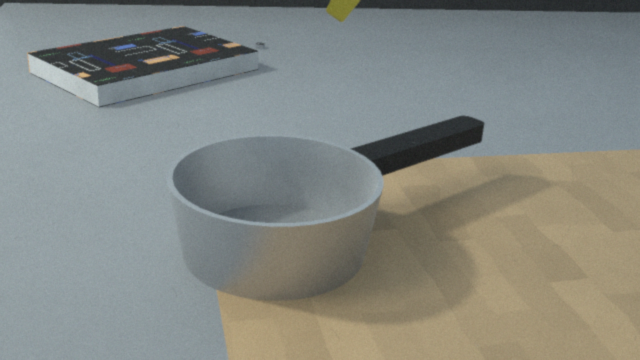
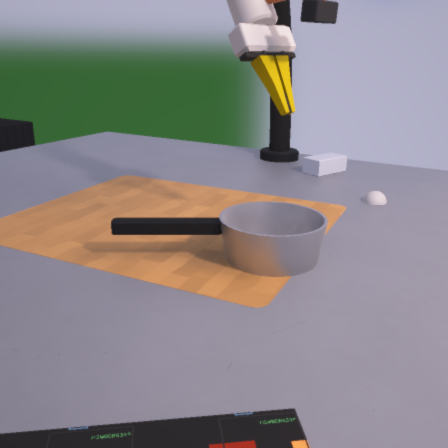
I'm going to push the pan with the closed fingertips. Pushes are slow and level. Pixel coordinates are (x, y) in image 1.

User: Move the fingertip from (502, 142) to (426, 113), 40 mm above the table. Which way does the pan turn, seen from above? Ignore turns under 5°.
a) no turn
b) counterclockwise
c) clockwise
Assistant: b
